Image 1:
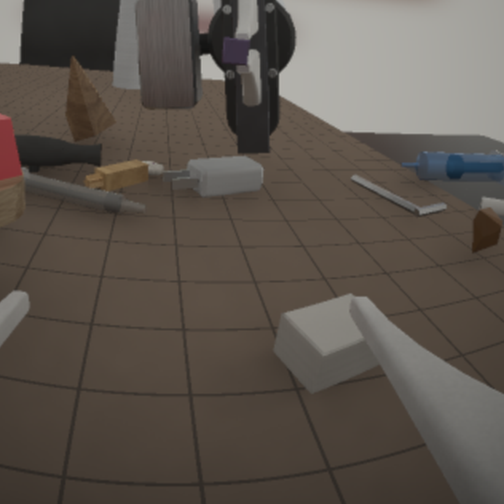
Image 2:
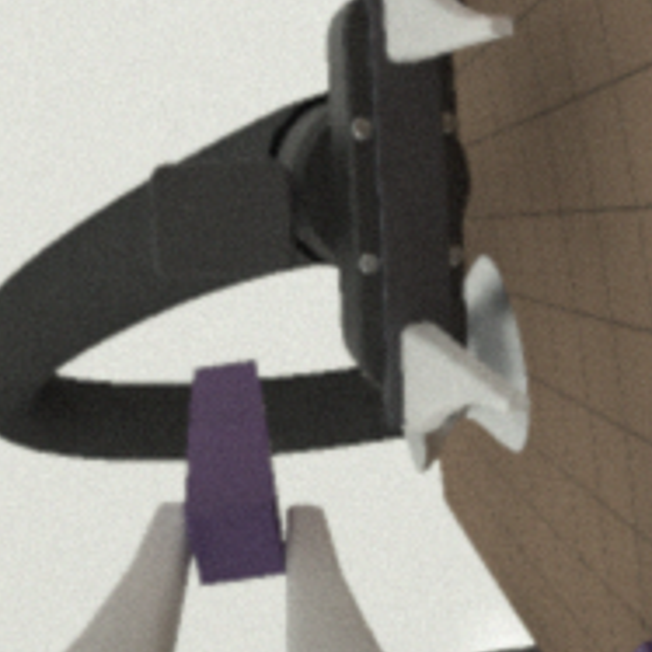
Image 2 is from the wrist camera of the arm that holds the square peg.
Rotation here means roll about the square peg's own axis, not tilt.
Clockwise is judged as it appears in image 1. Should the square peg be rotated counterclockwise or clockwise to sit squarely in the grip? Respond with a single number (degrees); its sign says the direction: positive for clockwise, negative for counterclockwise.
-9
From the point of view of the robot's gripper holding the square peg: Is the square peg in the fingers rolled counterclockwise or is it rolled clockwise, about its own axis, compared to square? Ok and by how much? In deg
counterclockwise, 9°
